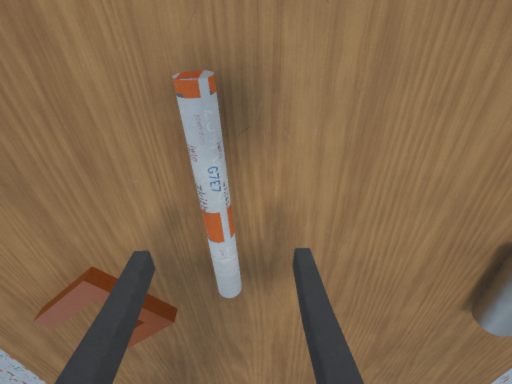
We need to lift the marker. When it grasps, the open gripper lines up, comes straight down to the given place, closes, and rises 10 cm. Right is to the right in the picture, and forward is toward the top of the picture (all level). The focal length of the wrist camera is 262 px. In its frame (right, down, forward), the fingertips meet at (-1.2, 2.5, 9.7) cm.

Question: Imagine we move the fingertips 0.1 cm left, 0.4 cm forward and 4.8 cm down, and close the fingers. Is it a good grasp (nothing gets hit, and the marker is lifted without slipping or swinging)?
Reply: Yes.
